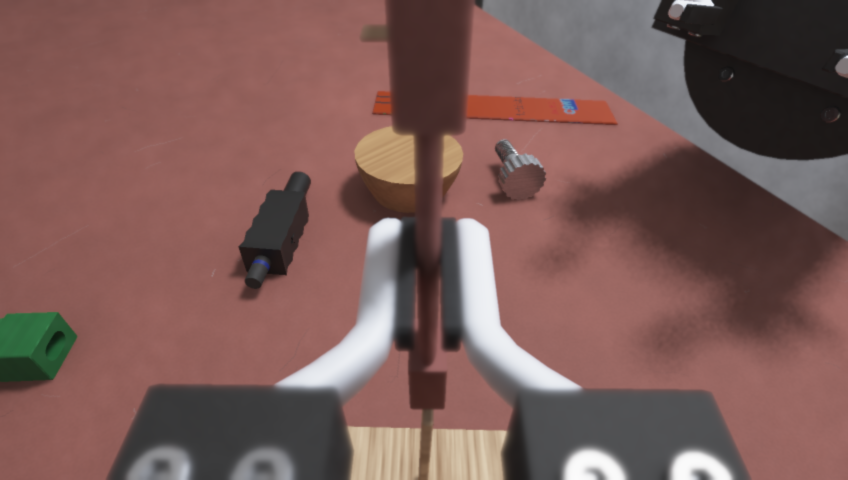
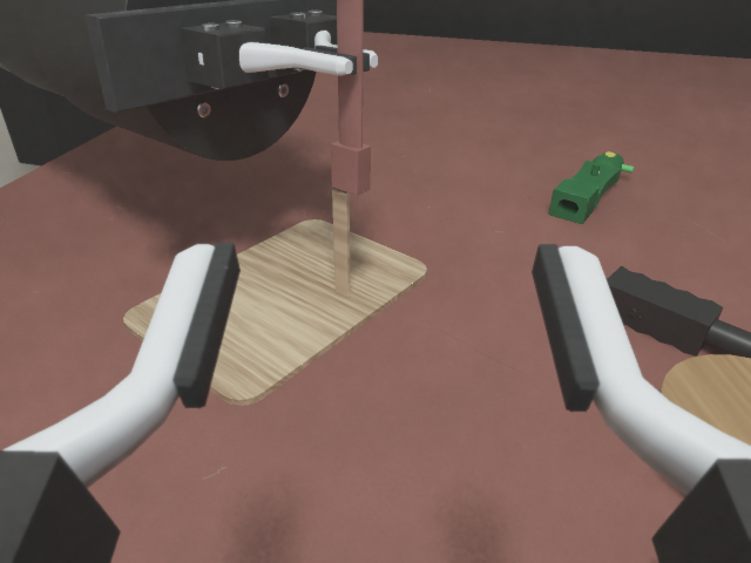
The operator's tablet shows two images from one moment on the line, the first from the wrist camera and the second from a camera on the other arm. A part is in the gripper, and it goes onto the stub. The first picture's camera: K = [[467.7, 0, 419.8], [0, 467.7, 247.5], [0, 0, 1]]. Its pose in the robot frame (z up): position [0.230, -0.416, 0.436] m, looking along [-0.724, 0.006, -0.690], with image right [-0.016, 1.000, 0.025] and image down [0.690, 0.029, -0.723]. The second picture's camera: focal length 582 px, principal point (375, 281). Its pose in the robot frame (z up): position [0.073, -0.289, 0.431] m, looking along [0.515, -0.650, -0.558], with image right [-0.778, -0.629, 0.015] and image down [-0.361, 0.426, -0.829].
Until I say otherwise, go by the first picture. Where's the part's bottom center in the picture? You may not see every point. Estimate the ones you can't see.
(427, 384)
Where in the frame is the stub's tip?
(428, 409)
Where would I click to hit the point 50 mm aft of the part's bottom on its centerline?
(428, 173)
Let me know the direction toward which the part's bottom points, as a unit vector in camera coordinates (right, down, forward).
[0.01, 0.71, 0.71]
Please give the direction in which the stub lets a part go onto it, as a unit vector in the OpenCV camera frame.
[-0.02, 0.72, 0.69]
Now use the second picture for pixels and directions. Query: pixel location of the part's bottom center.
(351, 188)
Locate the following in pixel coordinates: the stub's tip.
(340, 190)
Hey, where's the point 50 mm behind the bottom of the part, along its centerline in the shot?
(349, 12)
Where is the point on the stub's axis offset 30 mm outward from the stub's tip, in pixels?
(338, 94)
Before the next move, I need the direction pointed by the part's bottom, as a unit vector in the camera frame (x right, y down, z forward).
[-0.02, 0.85, 0.52]
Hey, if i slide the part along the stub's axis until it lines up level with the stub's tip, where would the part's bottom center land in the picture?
(351, 194)
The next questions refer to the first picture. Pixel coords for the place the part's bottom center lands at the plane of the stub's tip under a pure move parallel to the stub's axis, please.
(427, 389)
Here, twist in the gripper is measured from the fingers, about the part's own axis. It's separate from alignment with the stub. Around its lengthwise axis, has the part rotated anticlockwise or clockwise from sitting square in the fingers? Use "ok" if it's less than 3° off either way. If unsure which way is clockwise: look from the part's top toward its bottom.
ok
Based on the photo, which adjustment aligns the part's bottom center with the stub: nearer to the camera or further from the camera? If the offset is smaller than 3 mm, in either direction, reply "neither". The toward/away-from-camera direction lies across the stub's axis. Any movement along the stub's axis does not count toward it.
nearer
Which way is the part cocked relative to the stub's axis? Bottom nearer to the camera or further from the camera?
further
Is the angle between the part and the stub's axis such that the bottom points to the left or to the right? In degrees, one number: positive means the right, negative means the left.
2
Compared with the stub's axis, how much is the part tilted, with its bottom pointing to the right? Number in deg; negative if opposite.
2
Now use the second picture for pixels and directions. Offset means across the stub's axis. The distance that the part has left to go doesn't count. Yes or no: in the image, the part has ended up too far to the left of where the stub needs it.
No
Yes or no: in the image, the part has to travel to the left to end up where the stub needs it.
Yes
